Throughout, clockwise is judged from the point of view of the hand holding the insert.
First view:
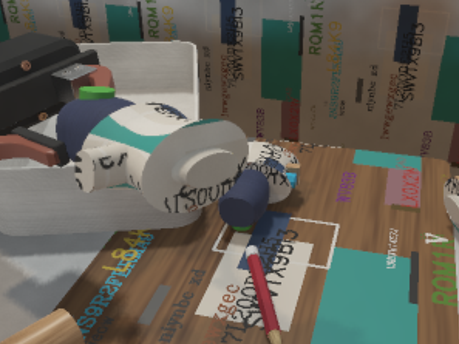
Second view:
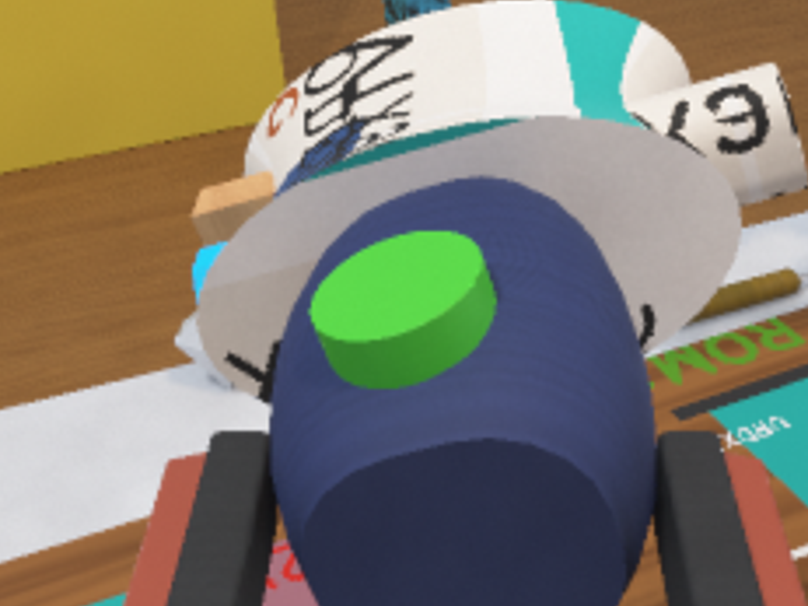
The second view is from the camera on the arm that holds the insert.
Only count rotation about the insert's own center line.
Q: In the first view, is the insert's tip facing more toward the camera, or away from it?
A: Toward
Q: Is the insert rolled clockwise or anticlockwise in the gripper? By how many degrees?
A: 17 degrees anticlockwise
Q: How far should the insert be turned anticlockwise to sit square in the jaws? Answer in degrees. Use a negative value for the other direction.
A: -17
